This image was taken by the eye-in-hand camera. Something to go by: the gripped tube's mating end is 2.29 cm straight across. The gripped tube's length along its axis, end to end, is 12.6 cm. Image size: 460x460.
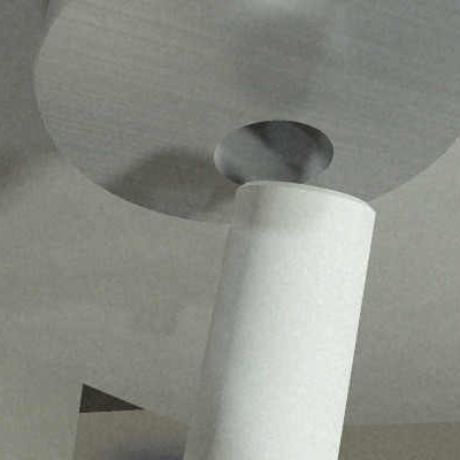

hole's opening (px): [273, 157]
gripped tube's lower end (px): [305, 196]
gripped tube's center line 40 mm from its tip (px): [261, 445]
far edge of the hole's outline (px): [276, 189]
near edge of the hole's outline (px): [268, 120]
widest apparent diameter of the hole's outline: 120 px
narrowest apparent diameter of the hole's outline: 68 px
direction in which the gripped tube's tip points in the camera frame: [0.20, -0.97, 0.16]
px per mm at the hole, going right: 5.0
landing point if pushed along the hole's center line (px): [298, 124]
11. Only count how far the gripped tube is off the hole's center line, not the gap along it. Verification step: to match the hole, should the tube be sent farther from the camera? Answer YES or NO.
YES
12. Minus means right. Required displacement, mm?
5.2 mm
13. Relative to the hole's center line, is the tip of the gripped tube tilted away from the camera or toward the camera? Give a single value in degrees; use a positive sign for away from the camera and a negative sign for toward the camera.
-21
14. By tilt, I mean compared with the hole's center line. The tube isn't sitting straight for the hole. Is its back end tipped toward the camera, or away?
Away
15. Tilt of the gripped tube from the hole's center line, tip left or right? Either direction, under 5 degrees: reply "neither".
right
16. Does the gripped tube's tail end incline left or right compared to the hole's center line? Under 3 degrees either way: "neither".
left
